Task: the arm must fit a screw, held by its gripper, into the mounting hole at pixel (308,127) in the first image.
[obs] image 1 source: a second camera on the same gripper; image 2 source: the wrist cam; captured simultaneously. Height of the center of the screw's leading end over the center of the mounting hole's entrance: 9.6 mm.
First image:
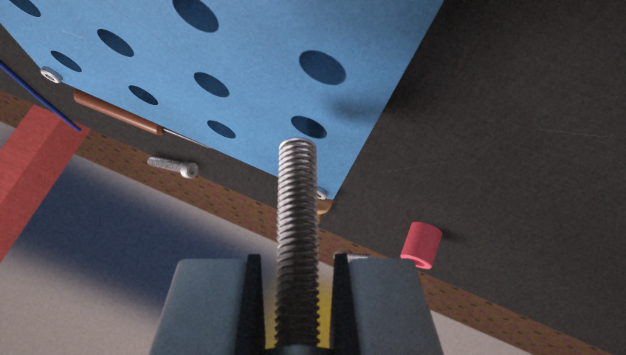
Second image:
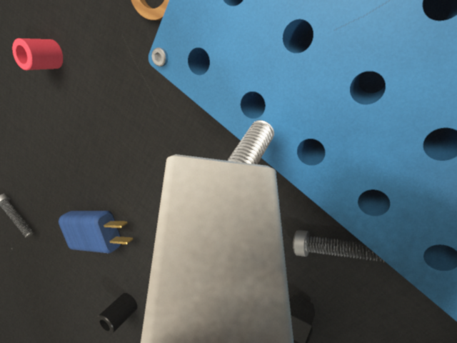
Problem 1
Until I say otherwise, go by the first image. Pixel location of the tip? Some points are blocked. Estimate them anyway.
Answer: [297, 146]
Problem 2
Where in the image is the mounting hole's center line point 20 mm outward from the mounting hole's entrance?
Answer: [273, 201]
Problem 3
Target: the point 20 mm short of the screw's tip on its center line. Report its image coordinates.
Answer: [297, 236]
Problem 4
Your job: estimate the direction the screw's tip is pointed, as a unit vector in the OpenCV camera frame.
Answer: [-0.02, -0.87, 0.49]
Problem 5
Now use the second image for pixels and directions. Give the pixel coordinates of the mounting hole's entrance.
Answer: [252, 105]
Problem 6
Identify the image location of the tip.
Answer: [263, 130]
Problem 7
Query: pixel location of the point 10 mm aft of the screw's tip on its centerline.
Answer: [250, 150]
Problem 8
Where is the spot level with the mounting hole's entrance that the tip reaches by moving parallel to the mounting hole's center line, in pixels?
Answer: [273, 123]
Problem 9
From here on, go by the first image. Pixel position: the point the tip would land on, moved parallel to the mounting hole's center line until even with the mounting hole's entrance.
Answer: [315, 109]
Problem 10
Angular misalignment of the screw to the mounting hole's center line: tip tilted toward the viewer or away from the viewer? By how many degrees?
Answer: 14° away
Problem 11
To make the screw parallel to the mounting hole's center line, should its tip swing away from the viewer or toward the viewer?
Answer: Toward
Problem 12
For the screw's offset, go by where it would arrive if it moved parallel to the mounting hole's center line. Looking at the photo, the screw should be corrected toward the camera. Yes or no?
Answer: No
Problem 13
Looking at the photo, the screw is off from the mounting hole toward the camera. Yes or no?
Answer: Yes
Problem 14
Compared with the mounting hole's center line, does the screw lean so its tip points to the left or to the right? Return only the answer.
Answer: Left
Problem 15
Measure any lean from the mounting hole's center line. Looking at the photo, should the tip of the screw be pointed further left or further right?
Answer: It should be pointed further right.
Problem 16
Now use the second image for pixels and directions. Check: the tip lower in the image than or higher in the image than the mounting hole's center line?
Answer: Lower
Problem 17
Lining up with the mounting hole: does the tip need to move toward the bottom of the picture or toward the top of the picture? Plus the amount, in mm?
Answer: 8.8 mm up
